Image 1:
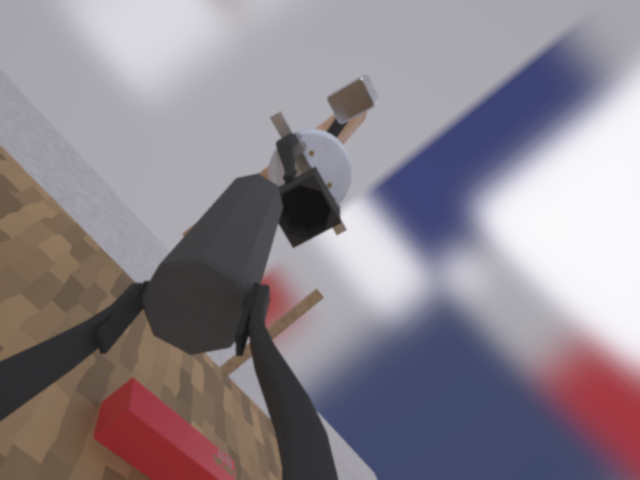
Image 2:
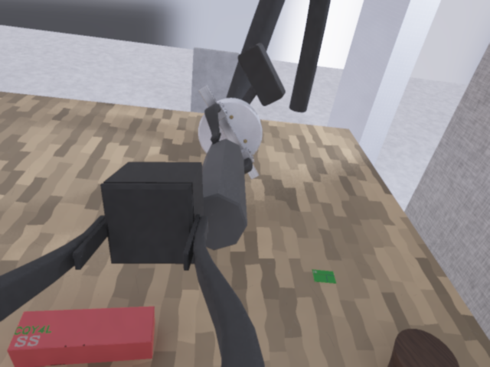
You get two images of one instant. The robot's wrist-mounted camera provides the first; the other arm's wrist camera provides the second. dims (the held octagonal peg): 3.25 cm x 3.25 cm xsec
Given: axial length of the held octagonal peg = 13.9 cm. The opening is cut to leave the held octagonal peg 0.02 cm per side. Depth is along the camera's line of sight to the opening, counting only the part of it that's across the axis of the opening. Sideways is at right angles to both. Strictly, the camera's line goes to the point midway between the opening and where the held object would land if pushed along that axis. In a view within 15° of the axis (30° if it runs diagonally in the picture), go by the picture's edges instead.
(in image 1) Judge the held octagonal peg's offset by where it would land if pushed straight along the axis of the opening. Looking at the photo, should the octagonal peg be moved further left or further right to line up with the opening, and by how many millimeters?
Further right, 28.8 mm
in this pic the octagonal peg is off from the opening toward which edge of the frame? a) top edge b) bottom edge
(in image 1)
a
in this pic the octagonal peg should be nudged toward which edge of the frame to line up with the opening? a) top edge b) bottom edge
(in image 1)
b
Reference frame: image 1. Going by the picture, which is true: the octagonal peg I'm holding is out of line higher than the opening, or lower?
higher
